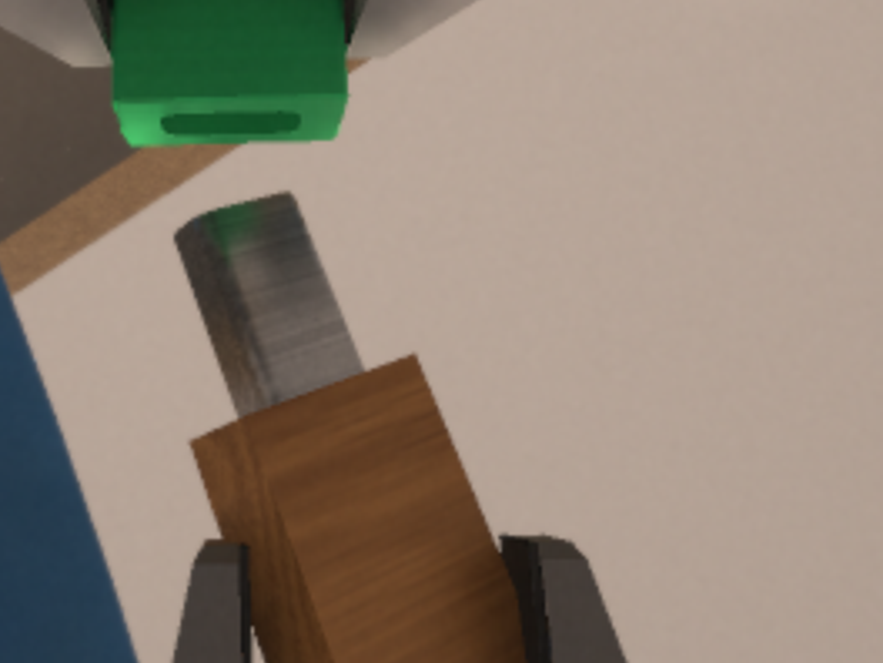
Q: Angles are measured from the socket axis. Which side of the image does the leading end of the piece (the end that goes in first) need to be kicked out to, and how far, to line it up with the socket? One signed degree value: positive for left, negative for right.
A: -19.1°
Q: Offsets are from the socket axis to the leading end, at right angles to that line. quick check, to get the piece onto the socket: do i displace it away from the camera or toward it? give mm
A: toward the camera, 16.9 mm
